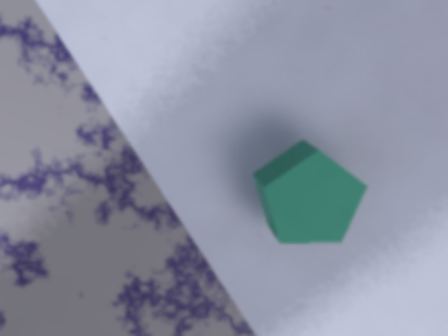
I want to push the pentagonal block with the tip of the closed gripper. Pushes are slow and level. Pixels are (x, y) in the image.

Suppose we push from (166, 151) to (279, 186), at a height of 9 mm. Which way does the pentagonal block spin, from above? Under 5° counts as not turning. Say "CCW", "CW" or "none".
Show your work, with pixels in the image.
In the image, it goes mostly right.
The center of mass is at (306, 194).
The push's line passes through the center of mass.
Pushing right, through the center of mass, slides it with almost no turn.
Answer: none
